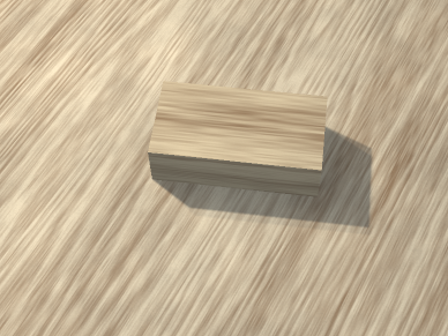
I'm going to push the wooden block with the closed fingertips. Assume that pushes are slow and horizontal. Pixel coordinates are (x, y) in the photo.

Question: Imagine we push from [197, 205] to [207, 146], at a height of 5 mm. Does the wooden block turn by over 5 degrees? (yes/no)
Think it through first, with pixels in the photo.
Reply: In the photo, it goes mostly up.
The center of mass is at [239, 138]. Projected to the push's height, it's at [239, 147].
The push's line passes left of the center of mass.
Pushing up, left of the center of mass, turns it clockwise.
Answer: yes
